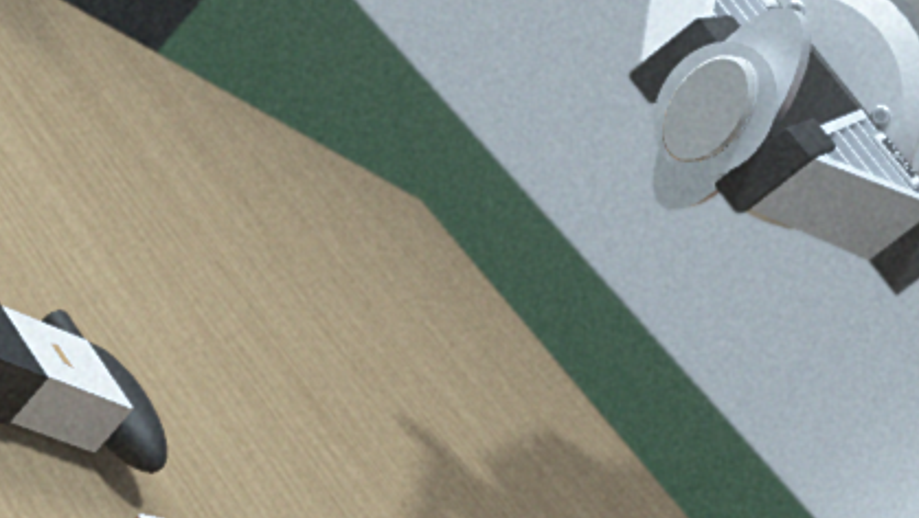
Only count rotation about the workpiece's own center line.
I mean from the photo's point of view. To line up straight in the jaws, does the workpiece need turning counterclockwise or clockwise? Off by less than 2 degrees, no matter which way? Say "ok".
clockwise

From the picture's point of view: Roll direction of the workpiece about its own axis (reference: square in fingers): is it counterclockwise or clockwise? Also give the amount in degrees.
counterclockwise, 18 degrees

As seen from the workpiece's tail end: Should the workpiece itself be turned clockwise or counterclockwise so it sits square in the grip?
counterclockwise
